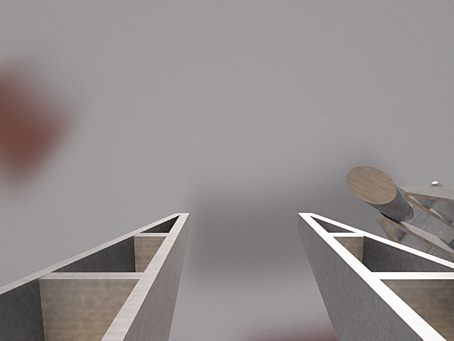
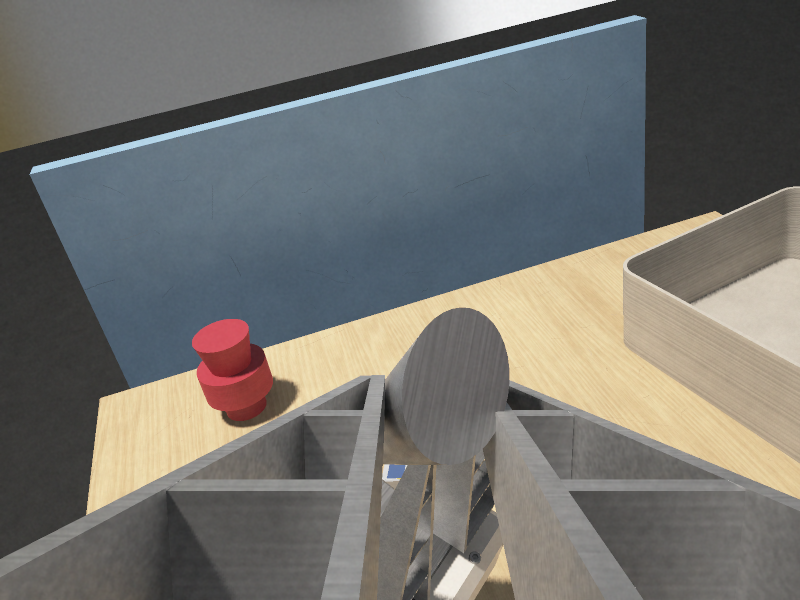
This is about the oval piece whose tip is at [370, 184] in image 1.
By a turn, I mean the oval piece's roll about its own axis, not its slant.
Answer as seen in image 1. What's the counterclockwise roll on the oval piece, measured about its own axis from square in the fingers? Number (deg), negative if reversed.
12
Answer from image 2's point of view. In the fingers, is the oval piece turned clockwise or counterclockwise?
Clockwise
